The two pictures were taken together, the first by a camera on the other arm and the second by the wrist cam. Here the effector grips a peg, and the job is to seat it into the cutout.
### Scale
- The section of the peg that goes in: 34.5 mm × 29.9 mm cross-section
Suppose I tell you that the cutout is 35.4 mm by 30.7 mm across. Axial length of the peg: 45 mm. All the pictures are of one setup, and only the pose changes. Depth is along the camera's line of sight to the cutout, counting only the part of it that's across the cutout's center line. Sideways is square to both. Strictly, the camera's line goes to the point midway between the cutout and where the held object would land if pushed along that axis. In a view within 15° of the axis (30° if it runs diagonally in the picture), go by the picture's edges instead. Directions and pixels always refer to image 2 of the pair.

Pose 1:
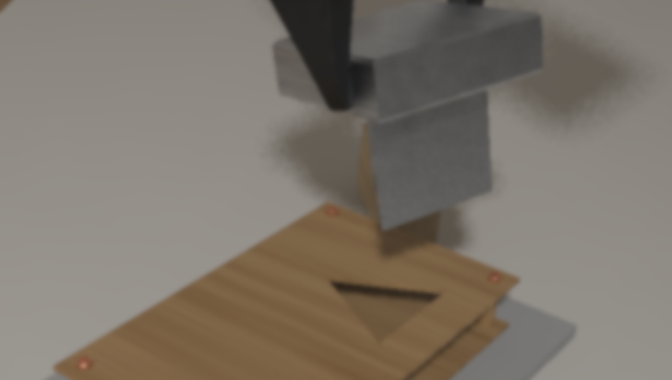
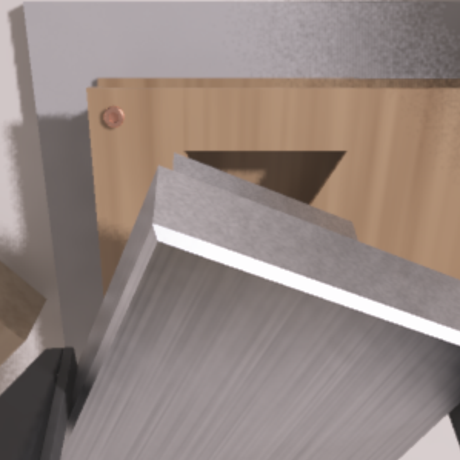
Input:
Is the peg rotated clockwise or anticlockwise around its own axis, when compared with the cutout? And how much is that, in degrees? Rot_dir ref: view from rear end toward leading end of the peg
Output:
22.9 degrees clockwise
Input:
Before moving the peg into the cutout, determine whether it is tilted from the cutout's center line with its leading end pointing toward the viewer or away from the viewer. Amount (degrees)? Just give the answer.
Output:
14.3 degrees toward
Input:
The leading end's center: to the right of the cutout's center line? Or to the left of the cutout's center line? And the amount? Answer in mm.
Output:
6 mm left
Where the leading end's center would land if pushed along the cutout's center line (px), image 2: (235, 189)
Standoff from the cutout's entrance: 29 mm

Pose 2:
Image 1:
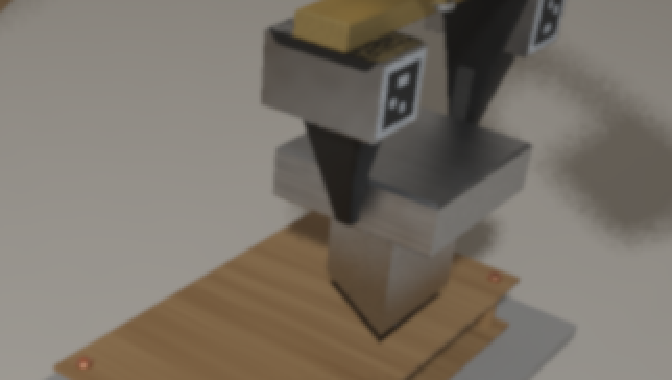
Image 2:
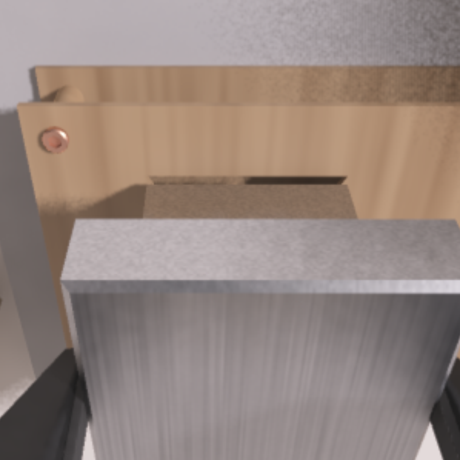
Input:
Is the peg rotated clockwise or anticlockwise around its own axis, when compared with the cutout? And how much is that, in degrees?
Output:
0.0 degrees
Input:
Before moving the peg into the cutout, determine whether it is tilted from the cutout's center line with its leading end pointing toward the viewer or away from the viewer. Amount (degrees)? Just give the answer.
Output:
0.0 degrees
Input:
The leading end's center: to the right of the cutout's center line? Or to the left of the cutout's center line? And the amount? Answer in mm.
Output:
0 mm
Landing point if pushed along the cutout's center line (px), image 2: (243, 226)
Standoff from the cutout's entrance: 2 mm

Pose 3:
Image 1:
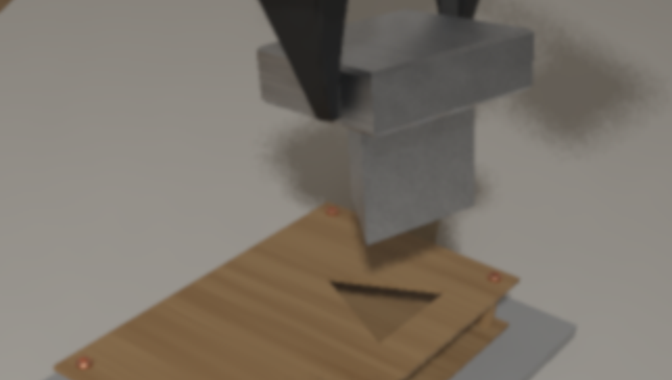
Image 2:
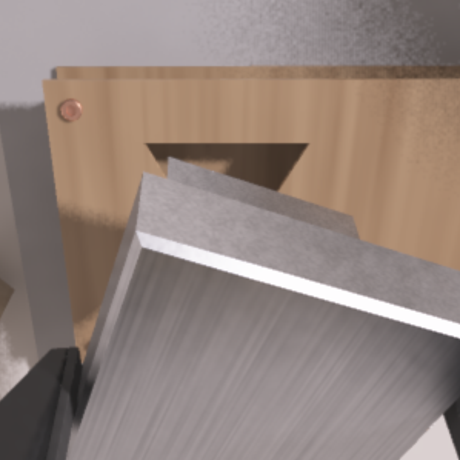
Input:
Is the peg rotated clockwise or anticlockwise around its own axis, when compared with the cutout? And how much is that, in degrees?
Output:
19.4 degrees clockwise
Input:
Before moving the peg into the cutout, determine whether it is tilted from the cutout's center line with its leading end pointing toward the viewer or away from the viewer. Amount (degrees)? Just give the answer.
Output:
11.4 degrees toward
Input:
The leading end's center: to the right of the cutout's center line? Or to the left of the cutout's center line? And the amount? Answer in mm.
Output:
2 mm right
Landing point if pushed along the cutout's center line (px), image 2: (234, 183)
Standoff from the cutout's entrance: 28 mm

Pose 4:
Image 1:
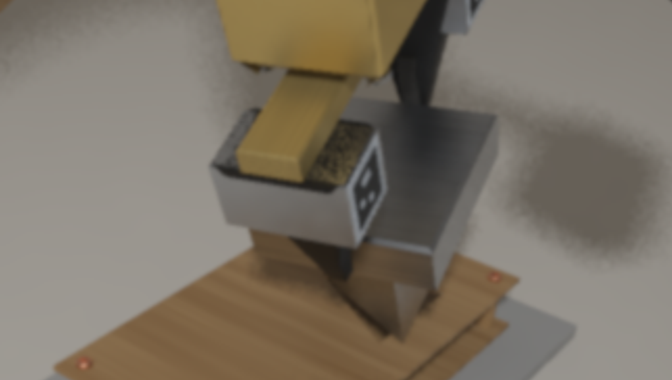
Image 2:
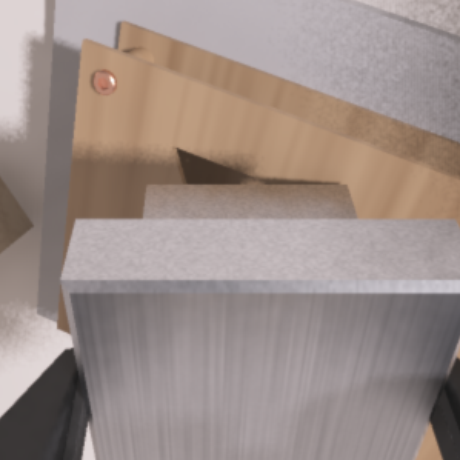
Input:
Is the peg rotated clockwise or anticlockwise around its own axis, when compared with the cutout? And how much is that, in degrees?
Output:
12.2 degrees anticlockwise
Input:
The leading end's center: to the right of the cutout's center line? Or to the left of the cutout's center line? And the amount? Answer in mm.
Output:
1 mm right
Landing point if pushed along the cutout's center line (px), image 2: (253, 219)
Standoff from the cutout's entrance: 6 mm
